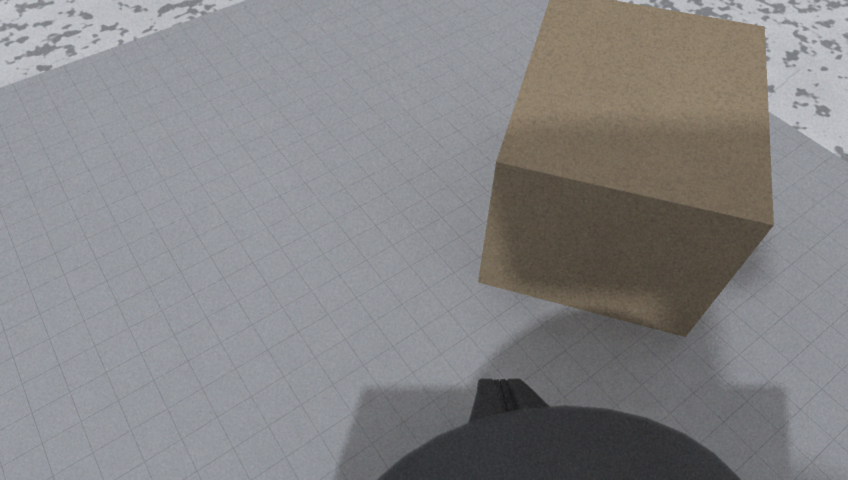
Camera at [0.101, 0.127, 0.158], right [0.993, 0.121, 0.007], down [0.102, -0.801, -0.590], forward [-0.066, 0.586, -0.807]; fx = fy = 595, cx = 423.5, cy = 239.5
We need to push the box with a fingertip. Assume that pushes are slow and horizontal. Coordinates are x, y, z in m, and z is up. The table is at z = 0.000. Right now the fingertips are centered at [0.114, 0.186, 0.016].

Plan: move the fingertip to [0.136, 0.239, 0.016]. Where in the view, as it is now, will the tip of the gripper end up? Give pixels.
[581, 232]

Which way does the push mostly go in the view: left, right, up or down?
up

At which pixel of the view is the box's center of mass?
[617, 158]

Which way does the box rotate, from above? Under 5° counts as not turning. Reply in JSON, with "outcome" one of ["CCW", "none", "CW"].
{"outcome": "none"}

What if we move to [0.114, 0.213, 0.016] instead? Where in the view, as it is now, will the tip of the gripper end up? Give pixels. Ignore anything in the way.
[503, 298]

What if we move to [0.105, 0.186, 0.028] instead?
[464, 366]

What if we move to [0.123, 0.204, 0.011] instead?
[532, 340]
